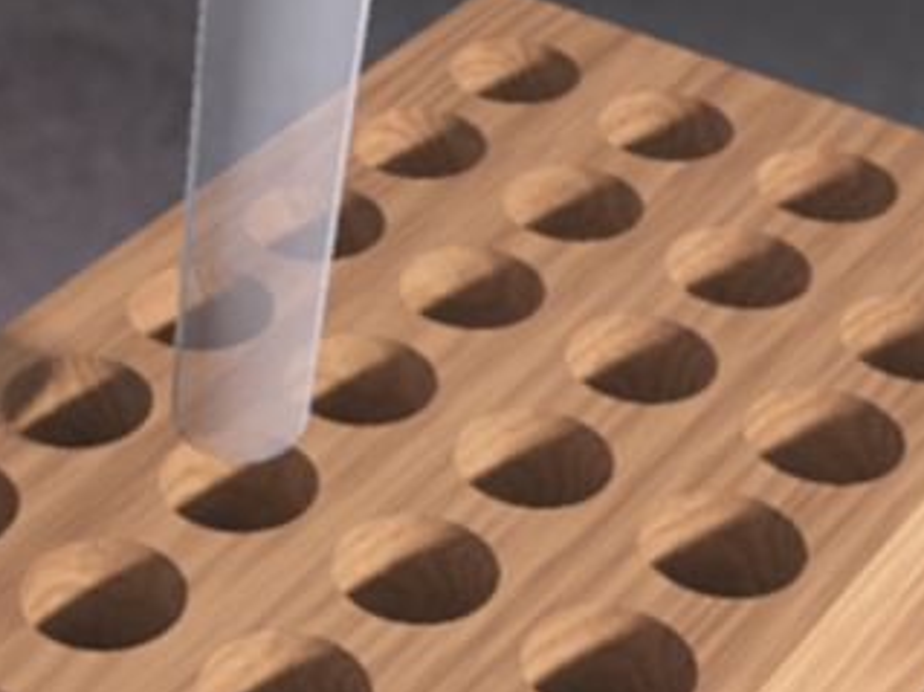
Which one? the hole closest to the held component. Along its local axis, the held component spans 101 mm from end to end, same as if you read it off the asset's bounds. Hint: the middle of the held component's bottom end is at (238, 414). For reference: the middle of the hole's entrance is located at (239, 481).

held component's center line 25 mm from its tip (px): (254, 272)
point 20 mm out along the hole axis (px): (241, 353)
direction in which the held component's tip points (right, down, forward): [-0.04, 0.61, 0.80]
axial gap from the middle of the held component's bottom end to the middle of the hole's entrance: 14 mm
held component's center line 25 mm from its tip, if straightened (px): (240, 241)
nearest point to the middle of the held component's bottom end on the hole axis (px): (240, 392)
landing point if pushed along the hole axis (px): (236, 503)
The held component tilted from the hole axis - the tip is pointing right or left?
left
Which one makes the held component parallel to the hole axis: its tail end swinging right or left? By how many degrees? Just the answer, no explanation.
4 deg left
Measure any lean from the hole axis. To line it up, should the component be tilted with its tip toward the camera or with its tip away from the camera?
Tilt it 12° with its tip toward the camera.
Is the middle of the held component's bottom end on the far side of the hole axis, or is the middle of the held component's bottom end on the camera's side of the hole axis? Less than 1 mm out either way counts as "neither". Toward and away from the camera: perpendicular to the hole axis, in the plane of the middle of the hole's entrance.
camera's side
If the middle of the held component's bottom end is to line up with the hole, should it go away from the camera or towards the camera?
away
